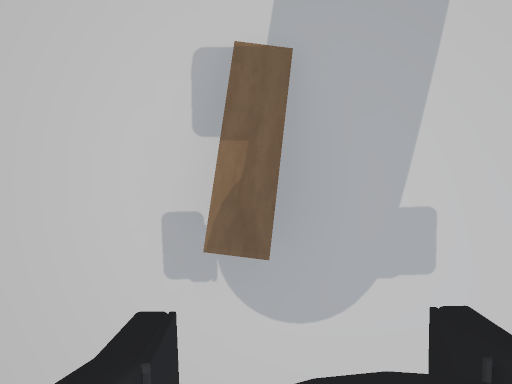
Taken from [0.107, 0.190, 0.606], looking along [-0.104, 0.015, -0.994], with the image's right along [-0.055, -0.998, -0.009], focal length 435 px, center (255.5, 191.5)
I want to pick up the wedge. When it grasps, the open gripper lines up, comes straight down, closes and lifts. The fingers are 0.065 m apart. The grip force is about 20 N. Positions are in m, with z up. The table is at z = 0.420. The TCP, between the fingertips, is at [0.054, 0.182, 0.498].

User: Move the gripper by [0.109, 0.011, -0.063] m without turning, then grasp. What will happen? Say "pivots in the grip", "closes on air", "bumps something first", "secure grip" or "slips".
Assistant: closes on air
